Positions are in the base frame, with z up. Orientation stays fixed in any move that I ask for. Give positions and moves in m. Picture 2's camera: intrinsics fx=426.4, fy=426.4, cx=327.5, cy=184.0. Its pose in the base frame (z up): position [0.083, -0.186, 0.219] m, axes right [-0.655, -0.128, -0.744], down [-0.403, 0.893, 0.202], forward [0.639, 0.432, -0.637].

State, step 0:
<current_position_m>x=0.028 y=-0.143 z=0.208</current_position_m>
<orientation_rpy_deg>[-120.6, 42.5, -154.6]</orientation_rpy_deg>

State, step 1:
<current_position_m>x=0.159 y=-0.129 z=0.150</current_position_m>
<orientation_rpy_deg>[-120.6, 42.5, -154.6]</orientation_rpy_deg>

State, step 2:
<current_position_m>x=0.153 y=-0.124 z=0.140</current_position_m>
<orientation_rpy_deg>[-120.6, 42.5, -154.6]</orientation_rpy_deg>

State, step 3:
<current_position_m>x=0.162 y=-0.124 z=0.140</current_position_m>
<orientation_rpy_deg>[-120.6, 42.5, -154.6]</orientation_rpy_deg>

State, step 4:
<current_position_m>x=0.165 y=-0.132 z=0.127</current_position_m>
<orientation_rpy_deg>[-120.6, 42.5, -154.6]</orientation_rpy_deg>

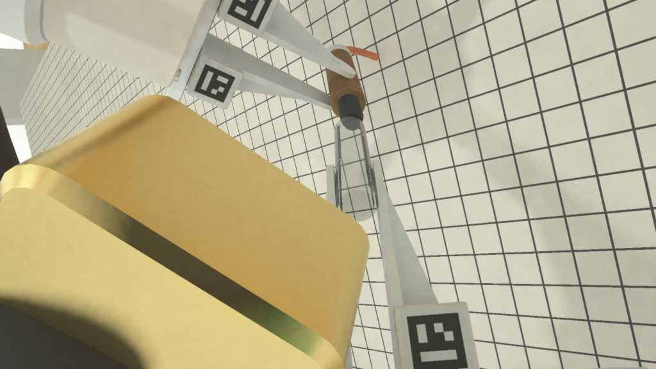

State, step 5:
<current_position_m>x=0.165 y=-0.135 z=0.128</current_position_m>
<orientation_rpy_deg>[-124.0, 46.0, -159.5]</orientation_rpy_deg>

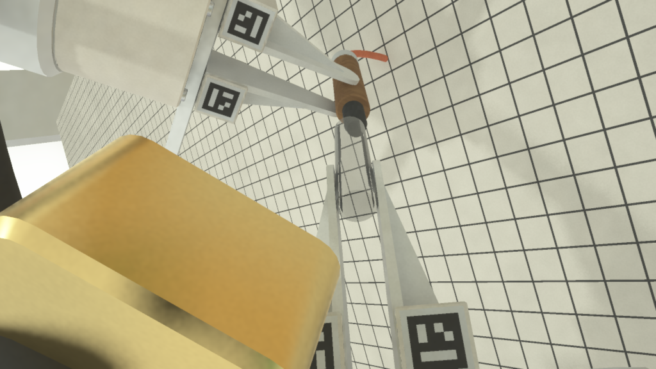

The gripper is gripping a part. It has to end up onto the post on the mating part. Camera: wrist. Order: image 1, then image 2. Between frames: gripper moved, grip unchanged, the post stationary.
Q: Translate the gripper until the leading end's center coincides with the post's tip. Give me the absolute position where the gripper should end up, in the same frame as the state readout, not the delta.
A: x=0.164 y=-0.136 z=0.125
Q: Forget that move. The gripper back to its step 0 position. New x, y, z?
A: x=0.028 y=-0.143 z=0.208
